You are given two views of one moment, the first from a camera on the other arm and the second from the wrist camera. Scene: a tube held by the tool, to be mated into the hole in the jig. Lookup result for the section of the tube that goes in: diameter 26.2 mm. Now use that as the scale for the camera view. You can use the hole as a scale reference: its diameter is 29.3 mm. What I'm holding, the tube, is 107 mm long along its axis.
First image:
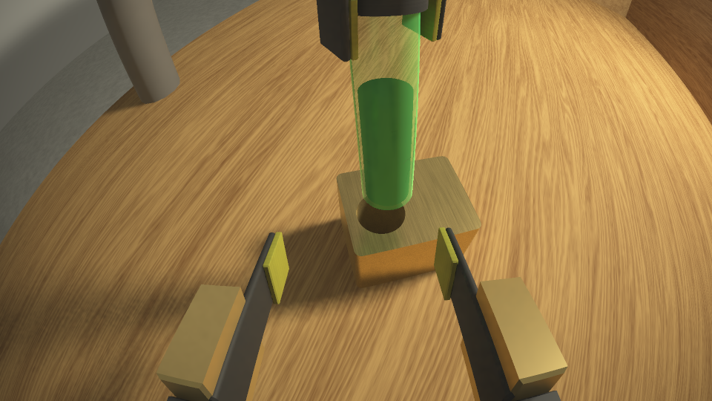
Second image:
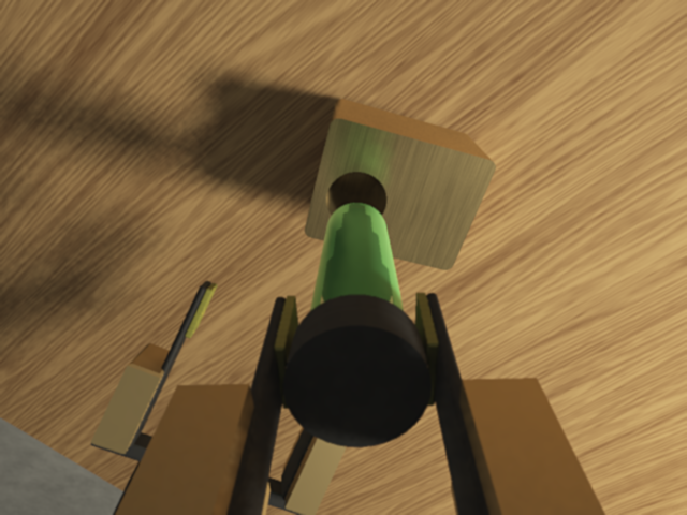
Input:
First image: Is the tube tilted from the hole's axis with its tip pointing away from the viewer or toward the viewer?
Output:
Toward
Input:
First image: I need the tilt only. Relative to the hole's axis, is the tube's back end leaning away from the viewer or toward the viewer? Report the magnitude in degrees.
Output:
Away, 6°
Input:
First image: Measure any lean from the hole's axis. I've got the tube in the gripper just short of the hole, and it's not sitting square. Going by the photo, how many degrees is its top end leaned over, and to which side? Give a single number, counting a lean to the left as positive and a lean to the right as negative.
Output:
4°
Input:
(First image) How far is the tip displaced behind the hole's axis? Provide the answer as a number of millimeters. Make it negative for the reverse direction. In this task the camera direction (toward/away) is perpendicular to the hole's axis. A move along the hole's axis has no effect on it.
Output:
-3.7
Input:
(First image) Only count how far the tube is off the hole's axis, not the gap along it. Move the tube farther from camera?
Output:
Yes
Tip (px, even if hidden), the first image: [387, 192]
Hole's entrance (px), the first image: [380, 212]
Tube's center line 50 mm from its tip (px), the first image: [386, 109]
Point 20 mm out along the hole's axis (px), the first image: [382, 192]
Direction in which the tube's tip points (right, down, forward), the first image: [0.08, 0.67, 0.74]
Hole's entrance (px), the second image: [356, 200]
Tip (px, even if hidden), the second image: [356, 231]
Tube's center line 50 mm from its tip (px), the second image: [356, 278]
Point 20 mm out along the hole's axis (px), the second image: [356, 217]
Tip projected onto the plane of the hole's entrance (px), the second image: [356, 209]
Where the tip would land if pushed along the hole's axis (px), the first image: [384, 218]
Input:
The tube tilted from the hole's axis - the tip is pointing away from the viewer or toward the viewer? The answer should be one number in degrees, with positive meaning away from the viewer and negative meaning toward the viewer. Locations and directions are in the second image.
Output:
7
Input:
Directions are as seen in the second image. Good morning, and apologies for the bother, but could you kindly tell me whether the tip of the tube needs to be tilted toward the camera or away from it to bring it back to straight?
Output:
Toward
